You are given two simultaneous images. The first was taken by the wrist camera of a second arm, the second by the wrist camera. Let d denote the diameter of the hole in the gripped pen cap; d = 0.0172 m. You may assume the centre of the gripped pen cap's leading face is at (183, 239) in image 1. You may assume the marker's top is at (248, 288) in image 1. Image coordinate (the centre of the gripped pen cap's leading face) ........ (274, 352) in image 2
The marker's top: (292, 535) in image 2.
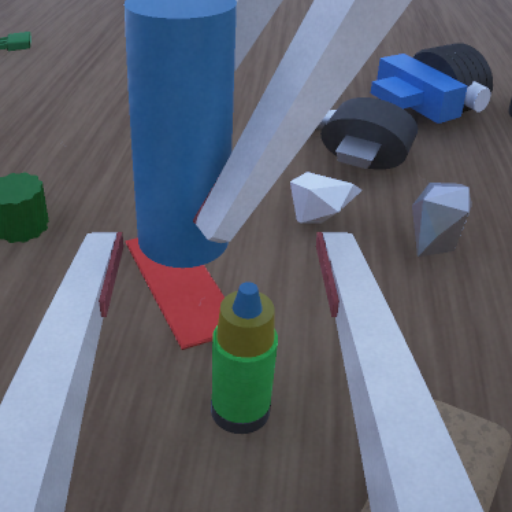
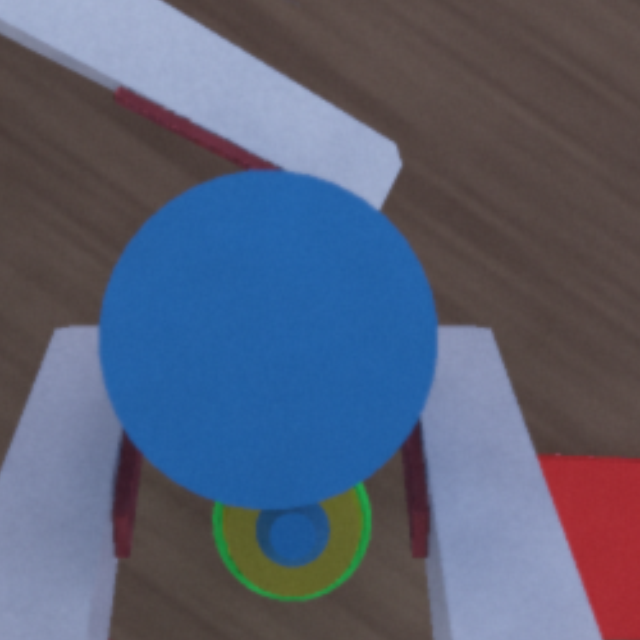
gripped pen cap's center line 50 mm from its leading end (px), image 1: (180, 16)
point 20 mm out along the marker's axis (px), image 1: (252, 224)
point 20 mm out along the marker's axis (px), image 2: (294, 556)
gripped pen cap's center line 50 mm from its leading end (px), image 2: (268, 340)
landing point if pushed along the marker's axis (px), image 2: (275, 356)
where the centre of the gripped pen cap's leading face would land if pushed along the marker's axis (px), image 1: (185, 314)
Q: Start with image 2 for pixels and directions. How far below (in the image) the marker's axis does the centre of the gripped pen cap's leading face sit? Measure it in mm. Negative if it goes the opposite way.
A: -18
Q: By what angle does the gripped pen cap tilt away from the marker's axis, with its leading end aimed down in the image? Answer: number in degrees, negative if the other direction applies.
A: 0
